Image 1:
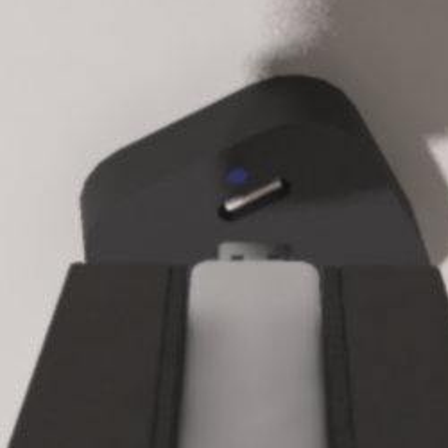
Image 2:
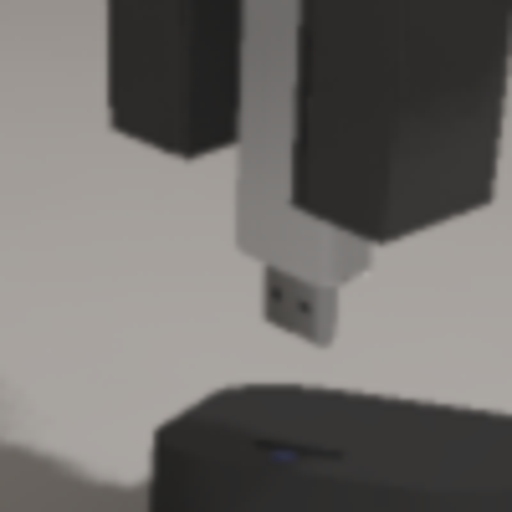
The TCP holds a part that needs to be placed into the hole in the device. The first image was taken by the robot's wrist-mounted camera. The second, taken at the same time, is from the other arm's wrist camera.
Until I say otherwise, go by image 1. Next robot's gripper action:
Swing the part's tail end 6° right and 13° farther from the camera, pivoting on its leading end. Twist it 28° counterclockwise, as seen from its tail end. Move the part 1.1 mm right and 3.2 mm farther from the camera. Then push it straight in.
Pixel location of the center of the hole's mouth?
(254, 200)
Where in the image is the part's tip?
(255, 252)
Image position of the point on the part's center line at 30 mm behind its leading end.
(253, 425)
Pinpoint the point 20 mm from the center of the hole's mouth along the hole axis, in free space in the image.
(282, 325)
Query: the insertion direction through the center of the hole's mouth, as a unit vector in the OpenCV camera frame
[-0.14, -0.69, 0.71]
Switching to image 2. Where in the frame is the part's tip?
(298, 329)
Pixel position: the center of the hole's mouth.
(297, 449)
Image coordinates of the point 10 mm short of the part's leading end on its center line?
(303, 229)
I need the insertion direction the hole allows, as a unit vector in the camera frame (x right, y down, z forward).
[-0.05, 0.98, 0.17]
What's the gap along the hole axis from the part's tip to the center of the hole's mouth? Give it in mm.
11.9 mm
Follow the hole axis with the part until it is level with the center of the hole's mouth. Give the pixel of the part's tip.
(288, 457)
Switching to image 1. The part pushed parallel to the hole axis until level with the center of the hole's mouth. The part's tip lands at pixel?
(239, 180)
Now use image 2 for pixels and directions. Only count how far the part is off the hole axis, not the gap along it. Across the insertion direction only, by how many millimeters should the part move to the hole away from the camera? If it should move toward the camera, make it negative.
+3.3 mm
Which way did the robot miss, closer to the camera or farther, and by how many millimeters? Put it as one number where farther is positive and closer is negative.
-3.3 mm
